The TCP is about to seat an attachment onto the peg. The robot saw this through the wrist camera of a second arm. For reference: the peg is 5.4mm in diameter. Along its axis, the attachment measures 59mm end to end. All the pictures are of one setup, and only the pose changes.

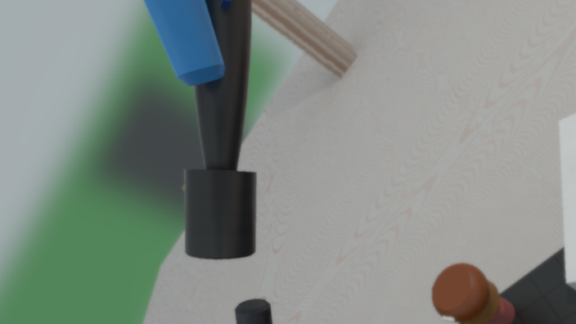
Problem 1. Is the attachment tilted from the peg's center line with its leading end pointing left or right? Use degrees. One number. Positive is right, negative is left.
-7
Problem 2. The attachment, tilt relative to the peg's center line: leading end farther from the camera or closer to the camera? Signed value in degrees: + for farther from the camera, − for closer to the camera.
-3
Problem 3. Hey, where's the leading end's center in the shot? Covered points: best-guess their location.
(221, 253)

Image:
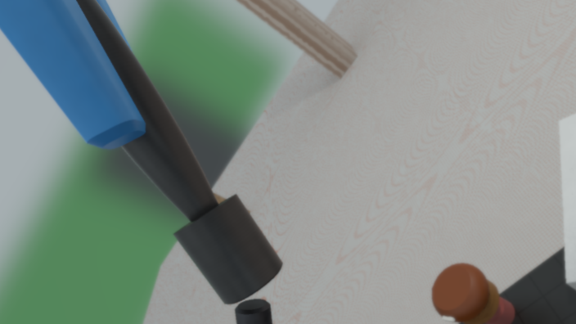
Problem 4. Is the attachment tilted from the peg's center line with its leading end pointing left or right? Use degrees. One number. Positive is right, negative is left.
+27
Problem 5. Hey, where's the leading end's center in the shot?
(254, 283)

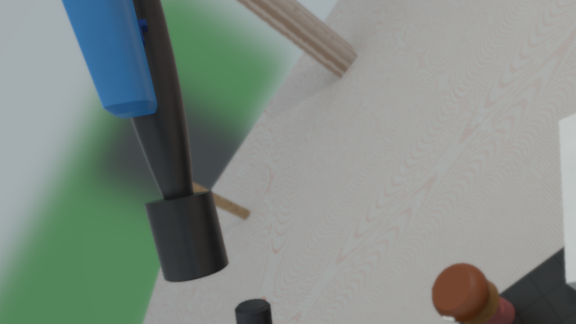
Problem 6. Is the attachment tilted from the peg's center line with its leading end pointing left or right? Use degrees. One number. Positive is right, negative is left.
+5
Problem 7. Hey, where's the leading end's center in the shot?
(197, 271)

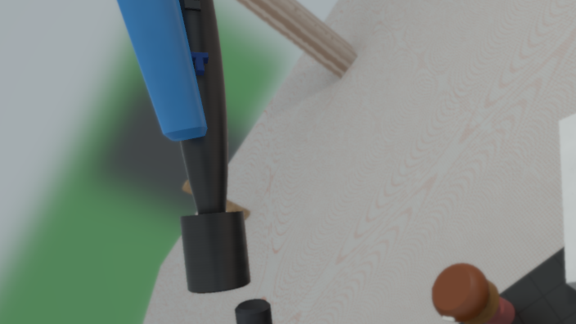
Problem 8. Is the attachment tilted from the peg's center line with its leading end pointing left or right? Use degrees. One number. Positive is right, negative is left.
-1
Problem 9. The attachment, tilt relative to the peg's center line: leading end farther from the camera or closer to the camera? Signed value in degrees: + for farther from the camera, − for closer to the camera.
-8
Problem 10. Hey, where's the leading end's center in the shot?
(220, 286)

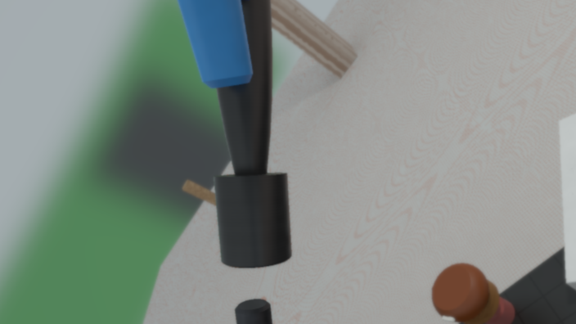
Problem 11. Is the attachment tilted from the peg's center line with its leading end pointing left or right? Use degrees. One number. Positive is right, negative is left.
-2
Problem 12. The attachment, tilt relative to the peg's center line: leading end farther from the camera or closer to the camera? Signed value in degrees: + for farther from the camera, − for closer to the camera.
0
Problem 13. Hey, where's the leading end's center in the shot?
(257, 259)

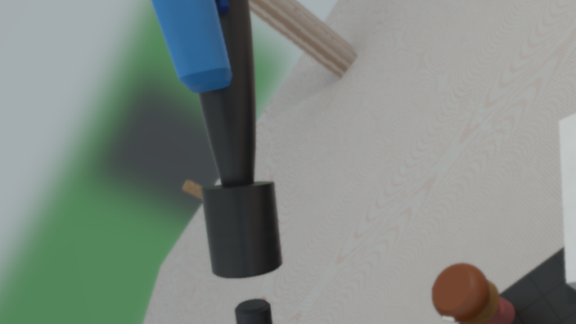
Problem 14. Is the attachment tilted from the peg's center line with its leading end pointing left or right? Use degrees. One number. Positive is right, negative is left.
0
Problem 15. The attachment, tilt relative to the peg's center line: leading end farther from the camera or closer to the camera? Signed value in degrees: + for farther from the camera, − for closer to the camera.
0
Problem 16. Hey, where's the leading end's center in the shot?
(248, 268)

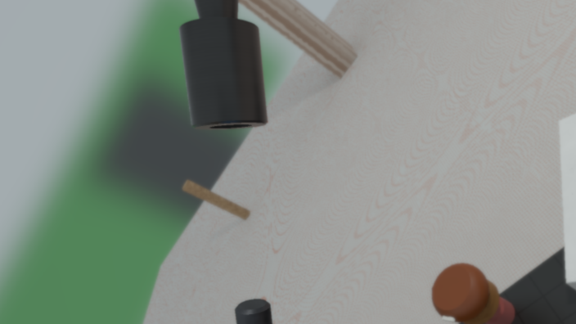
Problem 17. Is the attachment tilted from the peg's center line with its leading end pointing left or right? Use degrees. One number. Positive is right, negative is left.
0
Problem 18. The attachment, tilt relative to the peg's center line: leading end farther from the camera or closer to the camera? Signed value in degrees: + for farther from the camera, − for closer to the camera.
0
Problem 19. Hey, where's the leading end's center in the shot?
(230, 126)
